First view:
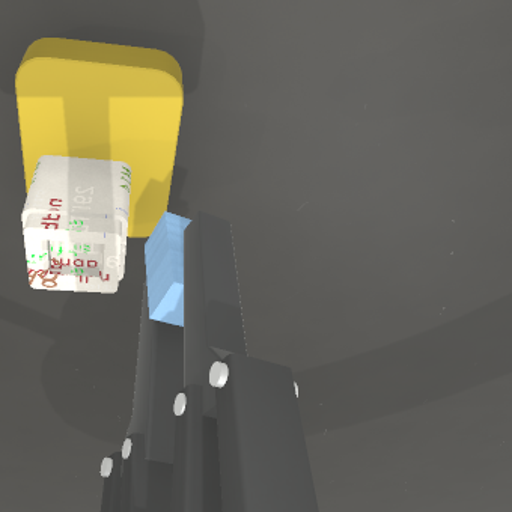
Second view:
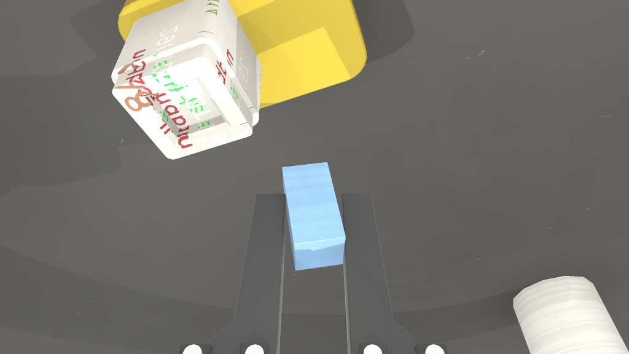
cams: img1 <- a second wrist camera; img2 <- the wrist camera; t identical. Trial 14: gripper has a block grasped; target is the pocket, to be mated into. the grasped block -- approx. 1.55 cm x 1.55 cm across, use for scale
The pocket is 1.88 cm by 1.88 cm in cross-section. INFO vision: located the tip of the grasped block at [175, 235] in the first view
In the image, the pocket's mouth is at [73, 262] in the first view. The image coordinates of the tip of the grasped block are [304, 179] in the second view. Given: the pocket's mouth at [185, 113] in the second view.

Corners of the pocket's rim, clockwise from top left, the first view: [46, 243], [99, 247], [98, 280], [48, 277]
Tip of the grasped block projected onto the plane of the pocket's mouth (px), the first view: [175, 214]

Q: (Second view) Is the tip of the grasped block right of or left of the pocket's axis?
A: Right

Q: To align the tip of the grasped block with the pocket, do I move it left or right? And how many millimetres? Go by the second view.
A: Left, 41.3 mm
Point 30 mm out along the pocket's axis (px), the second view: [170, 181]
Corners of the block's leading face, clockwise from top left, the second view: [282, 166], [327, 161], [326, 190], [284, 195]

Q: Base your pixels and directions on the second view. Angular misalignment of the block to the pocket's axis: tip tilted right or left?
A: Left

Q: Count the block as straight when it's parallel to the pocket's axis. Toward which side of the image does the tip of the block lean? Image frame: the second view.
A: Left

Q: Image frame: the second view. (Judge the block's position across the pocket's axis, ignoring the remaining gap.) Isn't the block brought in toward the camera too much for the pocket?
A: No

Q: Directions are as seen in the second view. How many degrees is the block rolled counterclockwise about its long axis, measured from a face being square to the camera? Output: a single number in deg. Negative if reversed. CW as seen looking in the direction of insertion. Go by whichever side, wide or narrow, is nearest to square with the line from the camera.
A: -6.6
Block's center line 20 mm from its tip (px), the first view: [182, 279]
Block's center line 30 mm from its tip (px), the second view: [319, 252]
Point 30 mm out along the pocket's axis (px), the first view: [61, 331]

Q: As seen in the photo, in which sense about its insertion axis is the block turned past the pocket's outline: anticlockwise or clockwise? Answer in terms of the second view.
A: clockwise

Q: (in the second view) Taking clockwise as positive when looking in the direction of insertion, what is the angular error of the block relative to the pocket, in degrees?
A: 19.7°
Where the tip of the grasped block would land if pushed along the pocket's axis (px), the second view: [303, 158]

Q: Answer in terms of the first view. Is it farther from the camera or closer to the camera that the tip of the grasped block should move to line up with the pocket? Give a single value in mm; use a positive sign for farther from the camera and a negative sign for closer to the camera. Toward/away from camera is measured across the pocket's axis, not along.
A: +28.4

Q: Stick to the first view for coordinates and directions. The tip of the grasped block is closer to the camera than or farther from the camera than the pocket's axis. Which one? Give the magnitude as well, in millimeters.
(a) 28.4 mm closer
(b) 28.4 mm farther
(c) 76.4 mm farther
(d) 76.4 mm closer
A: a

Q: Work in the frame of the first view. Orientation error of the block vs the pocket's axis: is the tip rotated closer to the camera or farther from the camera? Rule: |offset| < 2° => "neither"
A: Farther

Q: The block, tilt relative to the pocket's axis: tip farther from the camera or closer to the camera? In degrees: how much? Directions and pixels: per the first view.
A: Farther, 5.3°
